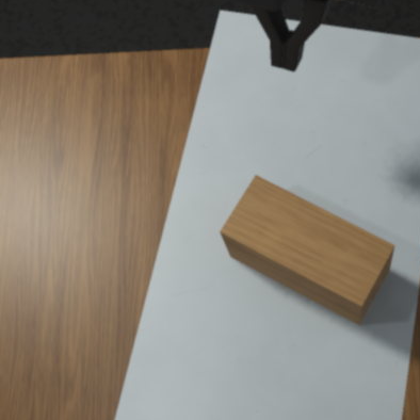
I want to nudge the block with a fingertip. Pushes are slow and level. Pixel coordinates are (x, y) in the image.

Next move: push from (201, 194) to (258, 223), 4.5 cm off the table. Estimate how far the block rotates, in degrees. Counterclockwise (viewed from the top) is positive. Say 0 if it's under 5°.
0
